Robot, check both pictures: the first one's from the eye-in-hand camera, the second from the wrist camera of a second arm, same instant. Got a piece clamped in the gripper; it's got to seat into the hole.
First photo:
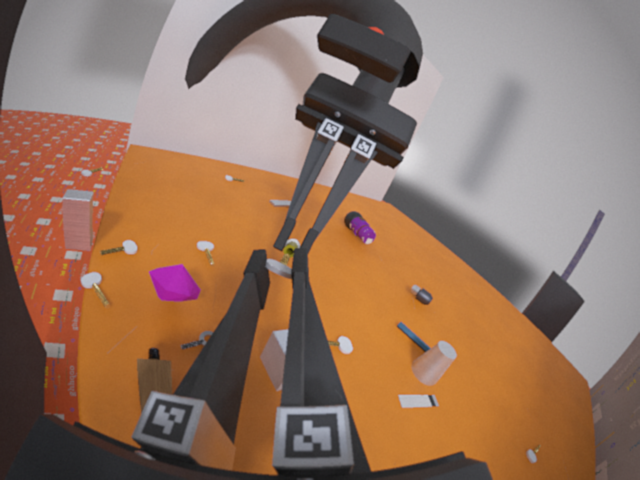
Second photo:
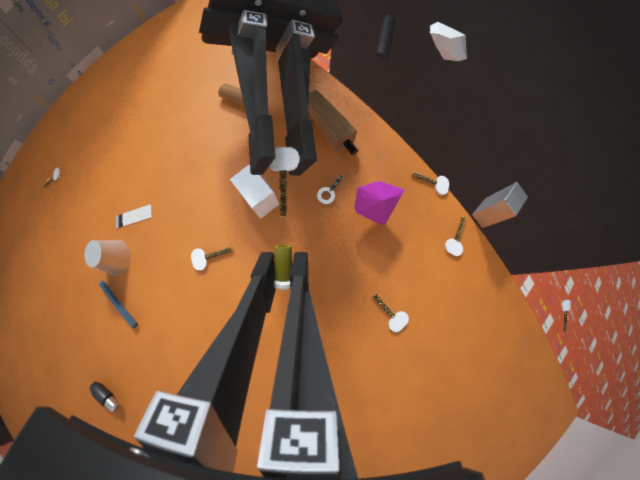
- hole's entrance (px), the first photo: [289, 251]
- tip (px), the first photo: [286, 257]
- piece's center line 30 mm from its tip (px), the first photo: [281, 267]
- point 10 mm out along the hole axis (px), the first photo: [288, 254]
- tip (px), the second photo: [283, 217]
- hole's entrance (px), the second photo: [283, 246]
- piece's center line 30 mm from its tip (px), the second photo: [282, 163]
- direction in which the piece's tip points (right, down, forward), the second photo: [0.01, 0.99, 0.12]
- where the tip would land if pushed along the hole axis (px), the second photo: [284, 246]
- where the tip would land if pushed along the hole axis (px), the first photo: [288, 252]
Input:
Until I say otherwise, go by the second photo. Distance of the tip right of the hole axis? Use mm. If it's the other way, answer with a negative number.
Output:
0.5
